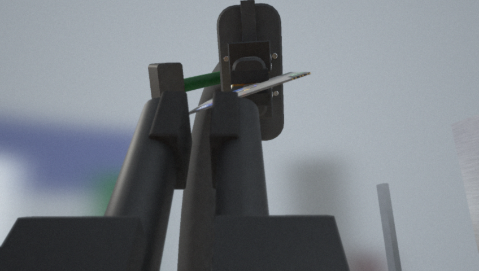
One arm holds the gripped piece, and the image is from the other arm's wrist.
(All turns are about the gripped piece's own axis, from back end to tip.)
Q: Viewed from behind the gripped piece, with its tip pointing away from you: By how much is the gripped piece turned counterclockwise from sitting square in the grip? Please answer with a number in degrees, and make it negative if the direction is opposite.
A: -15
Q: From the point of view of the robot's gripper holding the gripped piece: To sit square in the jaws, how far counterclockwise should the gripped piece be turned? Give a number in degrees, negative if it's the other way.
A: +15
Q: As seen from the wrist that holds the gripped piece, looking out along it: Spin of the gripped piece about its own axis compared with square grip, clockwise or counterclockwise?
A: Clockwise
